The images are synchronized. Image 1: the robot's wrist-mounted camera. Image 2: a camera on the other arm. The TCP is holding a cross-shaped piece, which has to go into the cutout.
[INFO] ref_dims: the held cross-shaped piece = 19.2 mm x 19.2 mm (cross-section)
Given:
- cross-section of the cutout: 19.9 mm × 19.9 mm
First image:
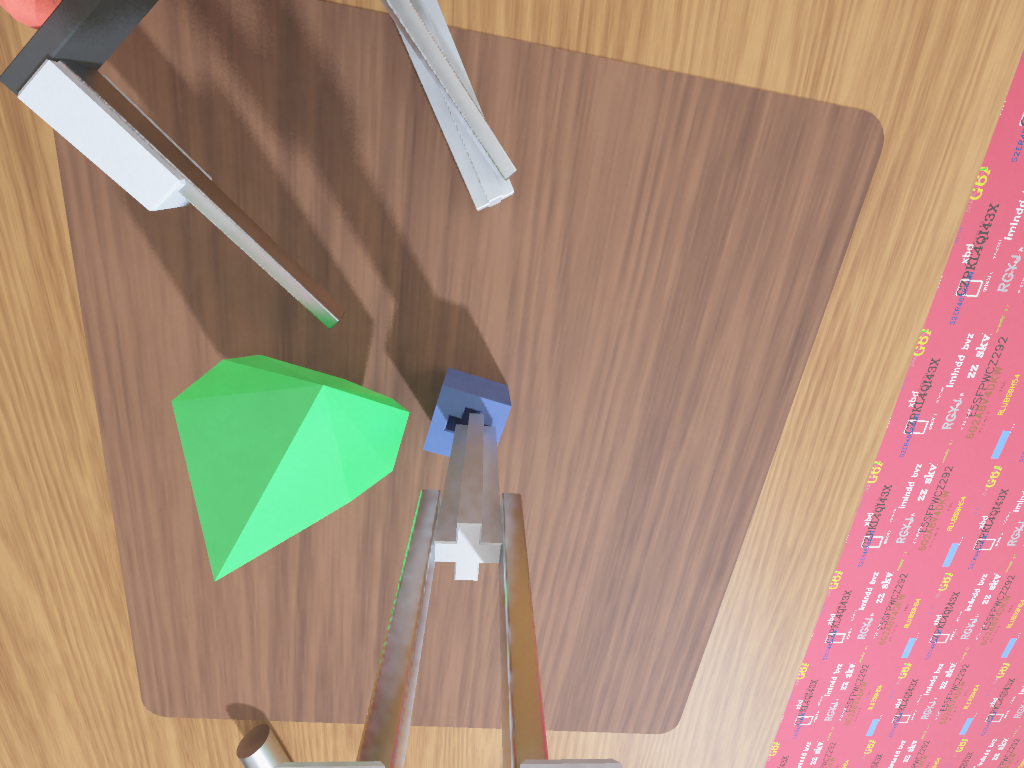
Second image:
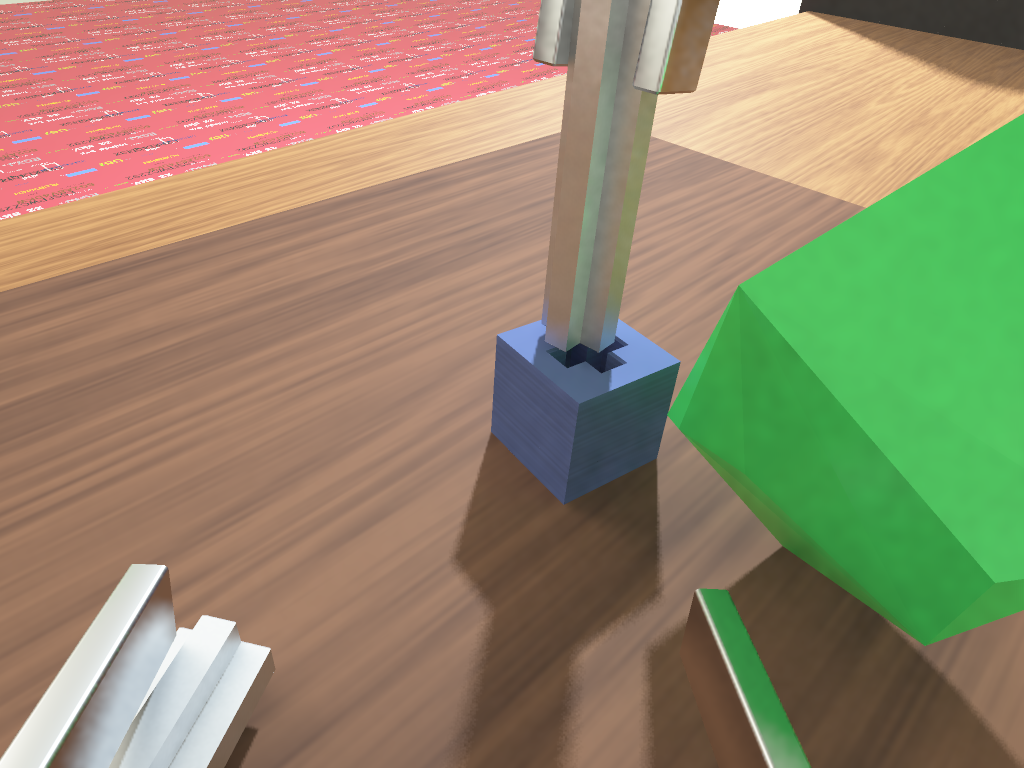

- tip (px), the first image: (475, 431)
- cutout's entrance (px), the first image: (466, 428)
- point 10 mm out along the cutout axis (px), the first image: (465, 436)
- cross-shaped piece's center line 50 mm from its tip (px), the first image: (472, 486)
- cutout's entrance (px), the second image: (587, 347)
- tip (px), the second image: (577, 334)
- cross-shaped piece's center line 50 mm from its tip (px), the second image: (602, 148)
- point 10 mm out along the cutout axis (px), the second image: (592, 315)
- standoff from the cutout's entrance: 2 mm
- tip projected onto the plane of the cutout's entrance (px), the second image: (576, 340)
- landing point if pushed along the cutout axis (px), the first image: (475, 430)

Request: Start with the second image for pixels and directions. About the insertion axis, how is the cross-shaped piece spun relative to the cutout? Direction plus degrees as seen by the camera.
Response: CCW 14°

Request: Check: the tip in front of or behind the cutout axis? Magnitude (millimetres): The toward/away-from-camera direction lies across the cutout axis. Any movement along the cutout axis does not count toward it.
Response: behind, 3 mm

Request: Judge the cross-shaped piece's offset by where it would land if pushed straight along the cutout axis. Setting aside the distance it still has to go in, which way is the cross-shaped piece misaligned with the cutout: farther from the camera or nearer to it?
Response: Farther

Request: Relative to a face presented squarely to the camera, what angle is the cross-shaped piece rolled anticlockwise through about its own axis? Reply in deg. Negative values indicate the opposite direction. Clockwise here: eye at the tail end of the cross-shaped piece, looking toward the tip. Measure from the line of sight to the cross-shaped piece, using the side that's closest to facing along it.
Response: -33

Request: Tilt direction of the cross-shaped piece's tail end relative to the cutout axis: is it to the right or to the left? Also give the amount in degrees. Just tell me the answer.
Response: 0°

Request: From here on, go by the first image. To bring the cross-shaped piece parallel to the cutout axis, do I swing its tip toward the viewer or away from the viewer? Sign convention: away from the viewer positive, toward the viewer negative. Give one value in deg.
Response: 0

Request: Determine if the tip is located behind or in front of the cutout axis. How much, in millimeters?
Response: behind, 1 mm
